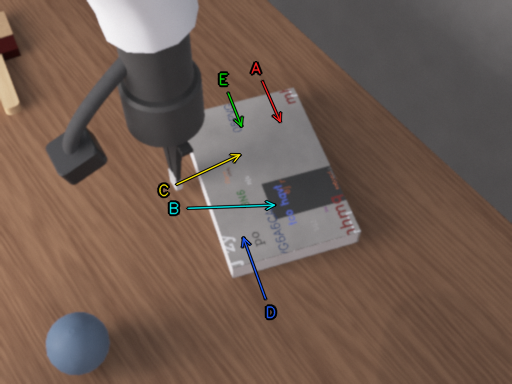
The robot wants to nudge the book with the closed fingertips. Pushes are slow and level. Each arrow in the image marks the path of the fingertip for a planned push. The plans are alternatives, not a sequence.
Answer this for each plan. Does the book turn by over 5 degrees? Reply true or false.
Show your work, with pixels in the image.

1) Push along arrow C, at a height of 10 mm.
Center of mass: (265, 176)
Path: (176, 184) to (239, 154)
Looking along the push, its line passes 38 mm left of the center of mass.
Pushing on the left turns it clockwise.
Answer: true

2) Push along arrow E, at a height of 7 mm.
Center of mass: (265, 176)
Path: (228, 92) to (241, 125)
Looking along the push, its line passes 3 mm right of the center of mass.
That leaves almost no lever to turn it.
Answer: false
